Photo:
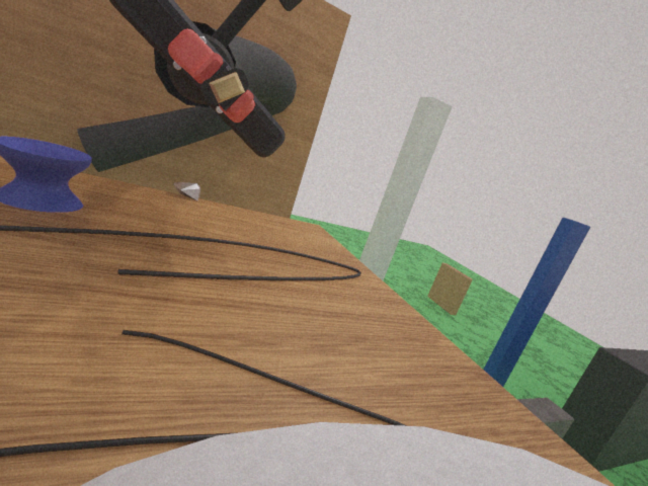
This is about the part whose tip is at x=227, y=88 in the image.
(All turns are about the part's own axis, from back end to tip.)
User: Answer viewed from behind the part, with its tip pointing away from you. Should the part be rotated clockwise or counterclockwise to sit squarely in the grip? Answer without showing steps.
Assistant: Clockwise
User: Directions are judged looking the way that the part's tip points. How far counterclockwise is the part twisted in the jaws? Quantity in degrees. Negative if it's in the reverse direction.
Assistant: 20
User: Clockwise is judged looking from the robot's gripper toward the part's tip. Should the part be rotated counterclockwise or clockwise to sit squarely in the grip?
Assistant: Clockwise
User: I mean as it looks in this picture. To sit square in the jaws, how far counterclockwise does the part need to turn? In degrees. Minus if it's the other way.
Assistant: 20
